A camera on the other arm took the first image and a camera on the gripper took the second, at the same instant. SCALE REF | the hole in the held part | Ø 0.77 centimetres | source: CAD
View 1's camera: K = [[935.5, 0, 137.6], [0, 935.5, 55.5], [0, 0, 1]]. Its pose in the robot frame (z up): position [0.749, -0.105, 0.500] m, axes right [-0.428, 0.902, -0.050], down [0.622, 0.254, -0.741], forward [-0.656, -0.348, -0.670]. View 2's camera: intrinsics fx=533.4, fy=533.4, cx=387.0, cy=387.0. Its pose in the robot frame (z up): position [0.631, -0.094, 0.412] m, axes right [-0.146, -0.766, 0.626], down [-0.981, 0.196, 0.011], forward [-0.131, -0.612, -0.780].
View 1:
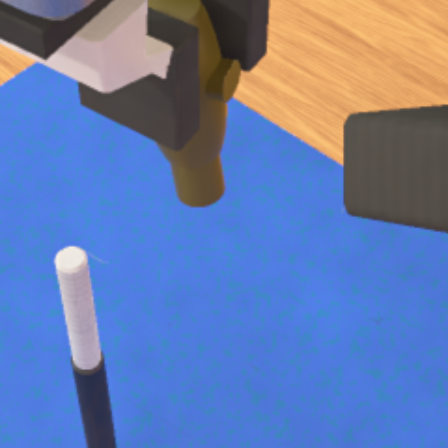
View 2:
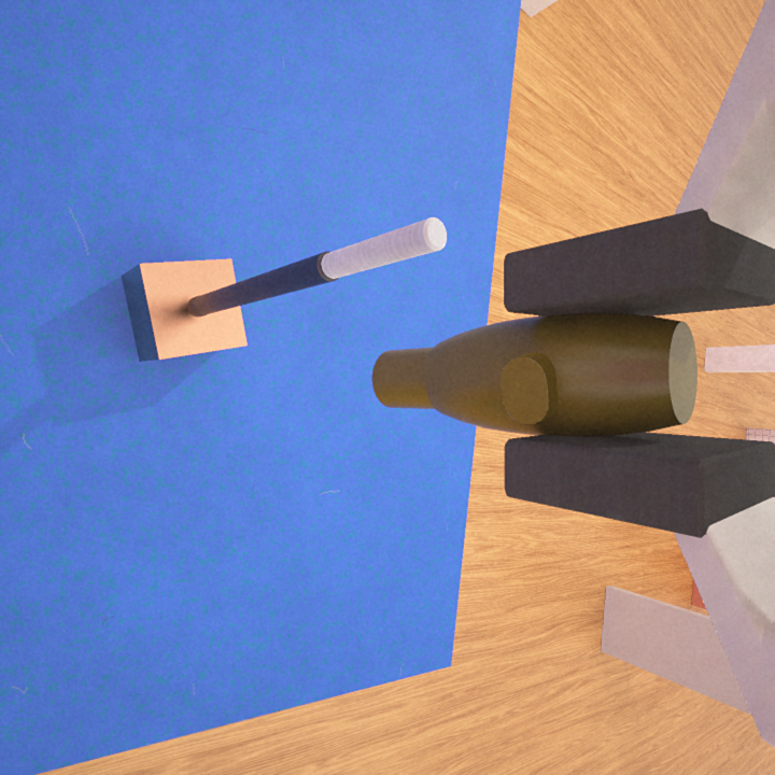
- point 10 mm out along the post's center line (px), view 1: (66, 230)
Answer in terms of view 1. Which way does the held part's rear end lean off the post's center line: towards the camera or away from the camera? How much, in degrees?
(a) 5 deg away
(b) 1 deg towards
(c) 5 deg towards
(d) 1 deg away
a
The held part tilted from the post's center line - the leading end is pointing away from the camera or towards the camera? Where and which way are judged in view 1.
towards
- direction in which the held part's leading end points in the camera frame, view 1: [0.17, 0.78, 0.61]
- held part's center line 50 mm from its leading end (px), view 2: (659, 373)
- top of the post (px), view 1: (70, 257)
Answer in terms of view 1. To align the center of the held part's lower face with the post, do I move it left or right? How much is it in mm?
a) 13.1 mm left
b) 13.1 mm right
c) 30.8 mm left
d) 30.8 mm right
c
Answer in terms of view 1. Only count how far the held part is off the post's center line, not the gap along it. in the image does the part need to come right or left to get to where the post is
left
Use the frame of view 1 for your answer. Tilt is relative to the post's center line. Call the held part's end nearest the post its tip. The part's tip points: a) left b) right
b
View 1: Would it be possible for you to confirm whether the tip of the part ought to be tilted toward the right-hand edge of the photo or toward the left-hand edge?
It ought to be tilted toward the left-hand edge.
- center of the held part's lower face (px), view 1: (200, 189)
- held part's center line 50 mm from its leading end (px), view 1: (168, 18)
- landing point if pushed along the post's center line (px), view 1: (200, 192)
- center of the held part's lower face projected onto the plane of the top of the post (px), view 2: (388, 379)
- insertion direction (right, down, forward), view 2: [-0.63, -0.01, 0.78]
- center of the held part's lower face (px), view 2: (391, 379)
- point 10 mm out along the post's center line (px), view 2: (471, 222)
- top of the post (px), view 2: (437, 233)
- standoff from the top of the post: 0.9 mm
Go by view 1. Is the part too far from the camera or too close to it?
Too far from the camera, by 15.5 mm.
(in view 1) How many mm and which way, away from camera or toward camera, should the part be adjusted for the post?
15.5 mm toward the camera.
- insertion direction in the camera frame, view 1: [0.05, 0.74, 0.67]
